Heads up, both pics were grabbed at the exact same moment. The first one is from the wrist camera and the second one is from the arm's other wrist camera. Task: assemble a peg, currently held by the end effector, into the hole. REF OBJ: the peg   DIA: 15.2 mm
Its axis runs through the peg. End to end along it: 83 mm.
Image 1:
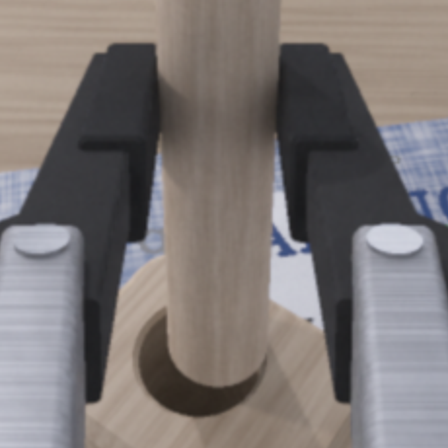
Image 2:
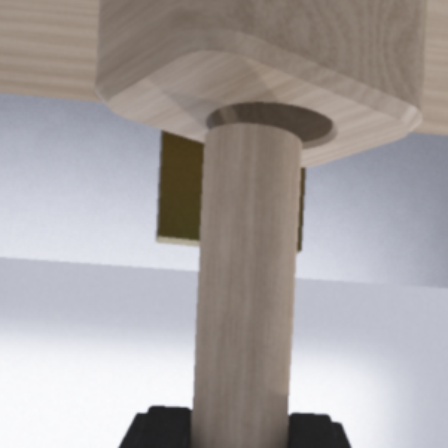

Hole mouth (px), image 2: (272, 128)
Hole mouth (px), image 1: (199, 354)
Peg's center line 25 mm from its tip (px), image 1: (218, 227)
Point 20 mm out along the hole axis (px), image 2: (266, 257)
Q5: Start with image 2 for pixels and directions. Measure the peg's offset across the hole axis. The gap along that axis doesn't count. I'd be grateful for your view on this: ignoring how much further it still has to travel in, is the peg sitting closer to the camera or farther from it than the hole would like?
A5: farther
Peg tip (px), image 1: (218, 340)
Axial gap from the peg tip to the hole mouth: 1.9 mm
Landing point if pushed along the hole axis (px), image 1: (218, 347)
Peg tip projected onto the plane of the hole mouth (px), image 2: (254, 129)
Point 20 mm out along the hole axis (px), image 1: (198, 267)
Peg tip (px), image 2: (253, 141)
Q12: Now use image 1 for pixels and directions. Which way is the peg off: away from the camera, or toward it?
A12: away
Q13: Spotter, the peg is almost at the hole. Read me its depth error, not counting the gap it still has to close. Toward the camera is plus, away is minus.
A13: -1.2 mm
